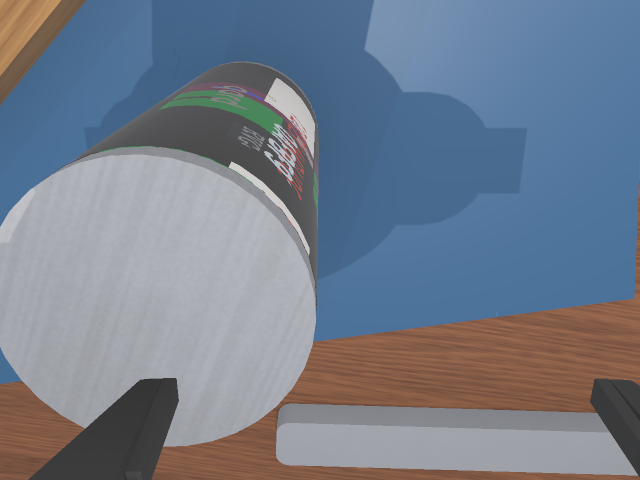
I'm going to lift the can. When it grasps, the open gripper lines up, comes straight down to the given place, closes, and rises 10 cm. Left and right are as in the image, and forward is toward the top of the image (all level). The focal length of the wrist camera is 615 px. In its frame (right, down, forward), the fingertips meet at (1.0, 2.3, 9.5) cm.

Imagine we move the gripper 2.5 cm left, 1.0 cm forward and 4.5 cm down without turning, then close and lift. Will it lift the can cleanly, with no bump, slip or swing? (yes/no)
no
